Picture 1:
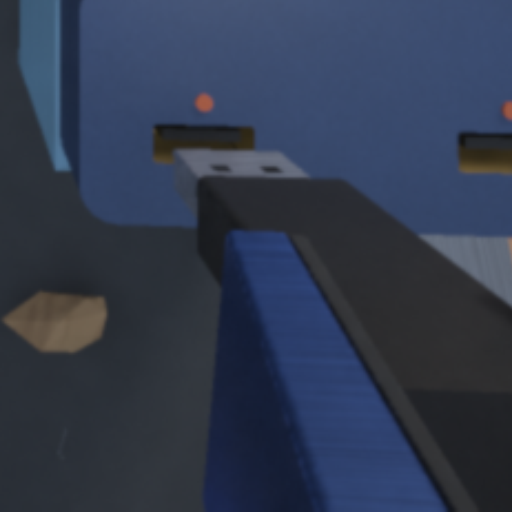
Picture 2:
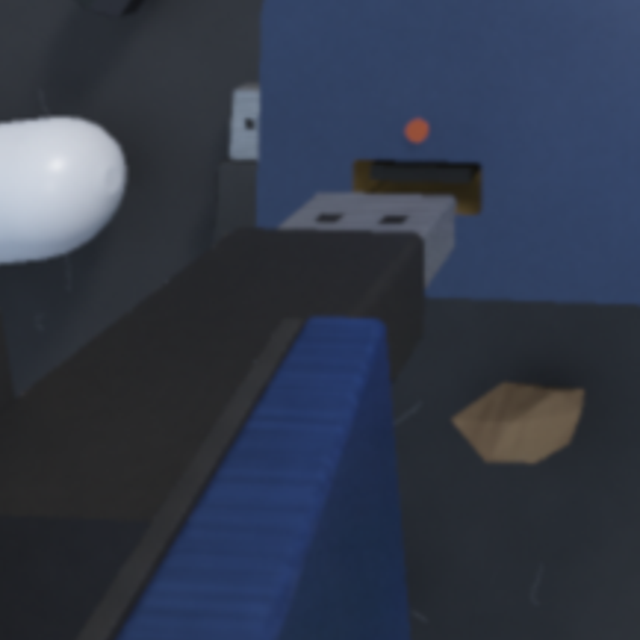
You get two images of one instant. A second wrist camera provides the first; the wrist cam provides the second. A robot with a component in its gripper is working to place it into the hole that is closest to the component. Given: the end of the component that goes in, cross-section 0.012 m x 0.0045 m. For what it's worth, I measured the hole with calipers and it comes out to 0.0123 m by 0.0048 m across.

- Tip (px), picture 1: x=226, y=169
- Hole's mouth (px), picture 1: x=203, y=144
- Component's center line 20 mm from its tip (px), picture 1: x=309, y=257
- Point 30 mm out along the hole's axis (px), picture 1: x=318, y=268
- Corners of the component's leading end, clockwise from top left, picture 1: x=172, y=148, x=280, y=151, x=280, y=191, x=172, y=188
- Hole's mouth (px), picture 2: x=416, y=186
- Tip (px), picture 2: x=386, y=220
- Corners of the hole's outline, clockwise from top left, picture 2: x=352, y=158, x=482, y=162, x=481, y=215, x=351, y=211
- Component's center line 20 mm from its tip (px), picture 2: x=278, y=336
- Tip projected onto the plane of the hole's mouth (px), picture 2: x=416, y=187
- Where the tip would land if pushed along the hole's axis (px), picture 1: x=203, y=145

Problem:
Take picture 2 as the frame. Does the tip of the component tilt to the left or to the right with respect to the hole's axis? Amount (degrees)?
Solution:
0.6 deg left

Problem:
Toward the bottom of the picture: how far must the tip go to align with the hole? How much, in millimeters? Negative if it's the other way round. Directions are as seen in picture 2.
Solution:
-0.1

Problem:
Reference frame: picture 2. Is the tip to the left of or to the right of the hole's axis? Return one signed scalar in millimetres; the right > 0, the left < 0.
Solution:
0.0

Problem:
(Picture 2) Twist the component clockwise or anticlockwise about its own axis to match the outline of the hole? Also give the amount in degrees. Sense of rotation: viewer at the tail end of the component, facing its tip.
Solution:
0.0 deg
